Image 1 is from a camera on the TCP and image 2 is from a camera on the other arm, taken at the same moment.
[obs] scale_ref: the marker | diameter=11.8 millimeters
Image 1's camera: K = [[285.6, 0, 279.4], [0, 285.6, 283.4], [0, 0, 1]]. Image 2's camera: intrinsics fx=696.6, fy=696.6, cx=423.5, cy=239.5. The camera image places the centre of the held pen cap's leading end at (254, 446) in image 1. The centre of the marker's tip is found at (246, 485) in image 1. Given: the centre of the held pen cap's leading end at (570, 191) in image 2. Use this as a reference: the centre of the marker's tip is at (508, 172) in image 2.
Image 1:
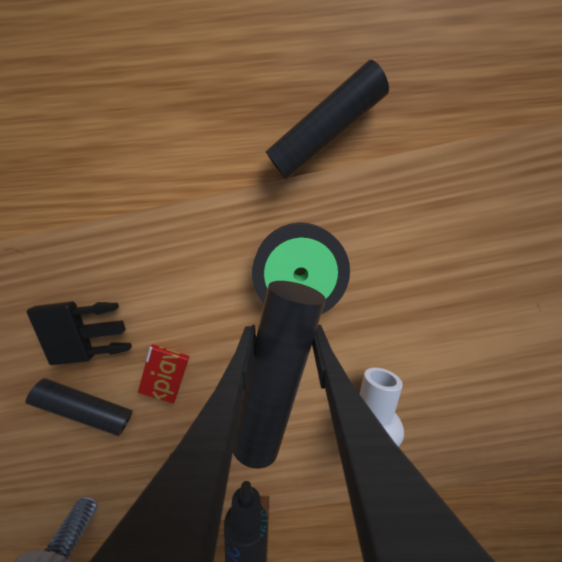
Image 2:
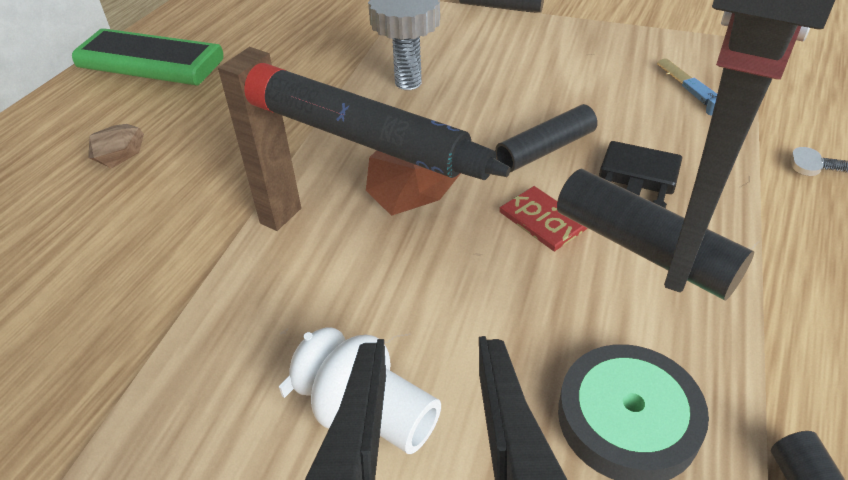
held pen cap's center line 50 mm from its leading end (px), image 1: (292, 309)
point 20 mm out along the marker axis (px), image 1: (246, 443)
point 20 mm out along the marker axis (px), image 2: (563, 191)
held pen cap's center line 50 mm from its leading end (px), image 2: (721, 267)
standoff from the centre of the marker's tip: 23.3 mm
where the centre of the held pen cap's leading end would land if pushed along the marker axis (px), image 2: (504, 167)
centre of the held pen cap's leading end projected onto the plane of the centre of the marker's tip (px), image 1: (254, 497)

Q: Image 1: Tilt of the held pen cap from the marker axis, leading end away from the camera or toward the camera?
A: away

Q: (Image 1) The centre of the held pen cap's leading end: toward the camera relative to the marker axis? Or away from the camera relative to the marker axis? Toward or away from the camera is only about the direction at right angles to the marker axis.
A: toward

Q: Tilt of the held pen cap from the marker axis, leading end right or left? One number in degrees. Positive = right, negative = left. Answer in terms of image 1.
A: -11

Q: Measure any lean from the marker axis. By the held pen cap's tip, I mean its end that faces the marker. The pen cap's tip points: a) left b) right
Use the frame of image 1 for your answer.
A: a
